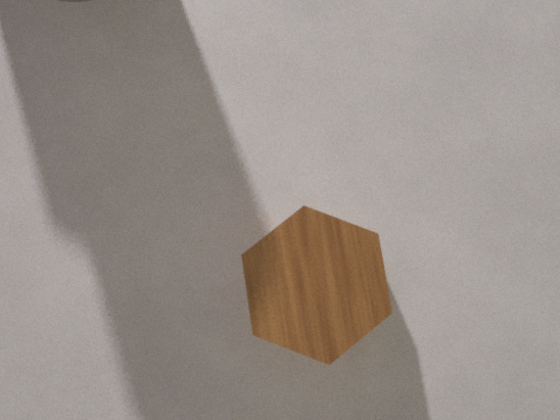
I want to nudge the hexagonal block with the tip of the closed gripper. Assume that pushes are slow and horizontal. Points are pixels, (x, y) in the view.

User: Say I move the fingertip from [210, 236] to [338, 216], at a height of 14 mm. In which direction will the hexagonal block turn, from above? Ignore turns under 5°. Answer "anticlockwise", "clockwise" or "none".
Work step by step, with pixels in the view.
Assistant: In the view, it goes mostly right.
The center of mass is at [315, 285].
The push's line passes above the center of mass.
Pushing right, above the center of mass, turns it clockwise.
Answer: clockwise
